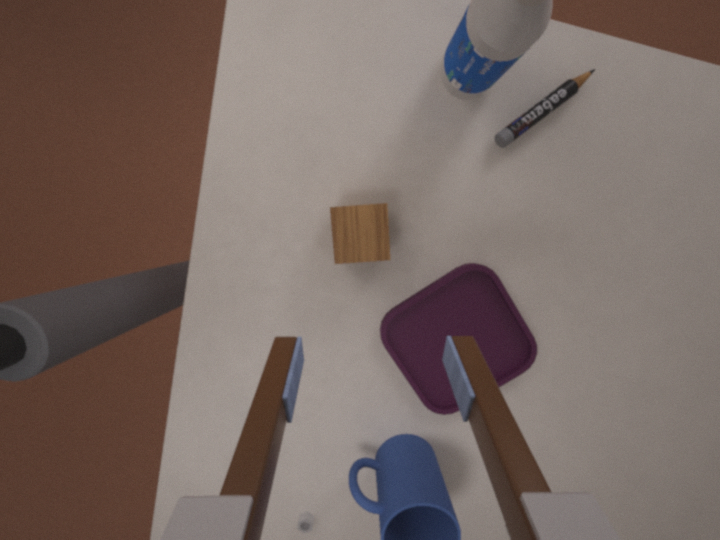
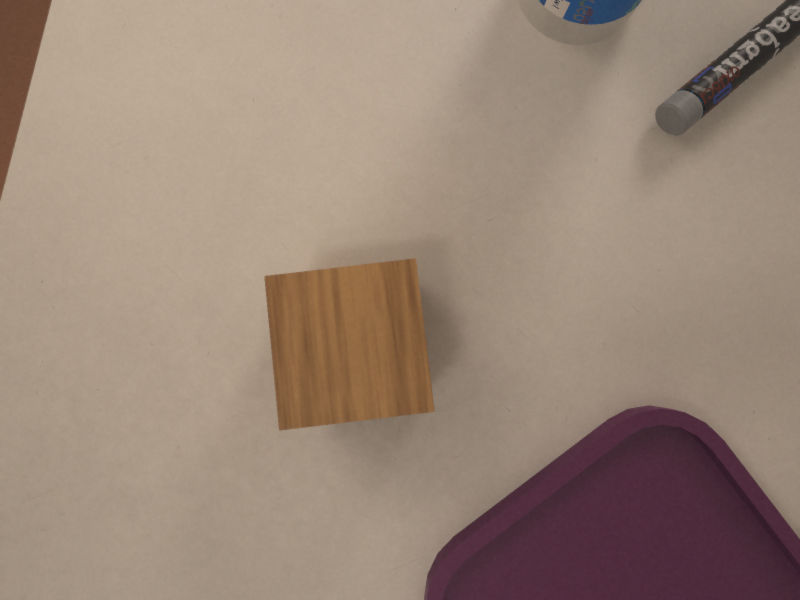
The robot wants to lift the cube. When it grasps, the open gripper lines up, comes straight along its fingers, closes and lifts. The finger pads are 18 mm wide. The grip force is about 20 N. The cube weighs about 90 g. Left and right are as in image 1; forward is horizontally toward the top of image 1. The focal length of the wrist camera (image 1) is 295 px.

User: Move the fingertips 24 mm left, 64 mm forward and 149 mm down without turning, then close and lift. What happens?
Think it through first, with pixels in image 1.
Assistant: Open fingertips: [304, 228] and [381, 228]
Their height above the table: 23 mm
Way in: a finger hits the cube at [384, 250].
Answer: A finger hits the cube on the way in.

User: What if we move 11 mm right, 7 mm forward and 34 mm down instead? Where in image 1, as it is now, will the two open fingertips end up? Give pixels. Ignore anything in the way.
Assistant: [327, 316] and [445, 316]

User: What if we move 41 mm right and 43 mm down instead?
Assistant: [371, 322] and [483, 322]
